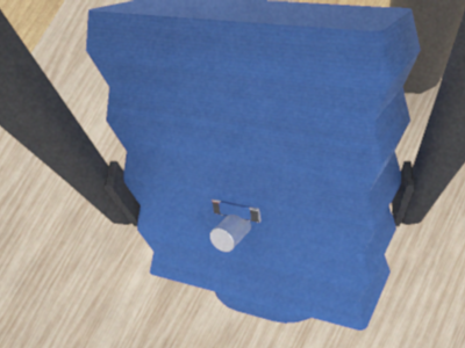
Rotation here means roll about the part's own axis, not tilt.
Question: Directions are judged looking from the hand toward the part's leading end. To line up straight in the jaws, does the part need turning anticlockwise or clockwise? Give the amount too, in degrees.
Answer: Anticlockwise, 21°
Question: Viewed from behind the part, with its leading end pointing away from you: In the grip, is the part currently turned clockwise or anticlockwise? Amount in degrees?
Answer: Clockwise, 21°
